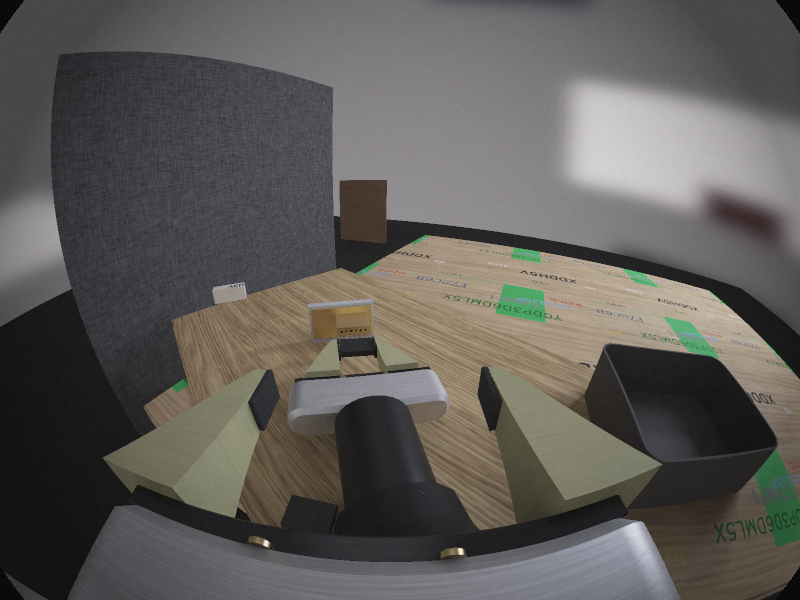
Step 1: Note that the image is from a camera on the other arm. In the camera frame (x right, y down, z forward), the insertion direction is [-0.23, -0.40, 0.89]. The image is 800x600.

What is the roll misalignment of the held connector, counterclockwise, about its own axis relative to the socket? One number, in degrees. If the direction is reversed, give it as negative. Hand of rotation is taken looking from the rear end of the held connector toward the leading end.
-2
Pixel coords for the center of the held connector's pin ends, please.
[354, 337]
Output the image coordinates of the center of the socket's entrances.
[353, 331]
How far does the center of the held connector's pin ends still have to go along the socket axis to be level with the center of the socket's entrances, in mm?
13.0 mm
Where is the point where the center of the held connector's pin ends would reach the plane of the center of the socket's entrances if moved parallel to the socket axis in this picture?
[353, 331]
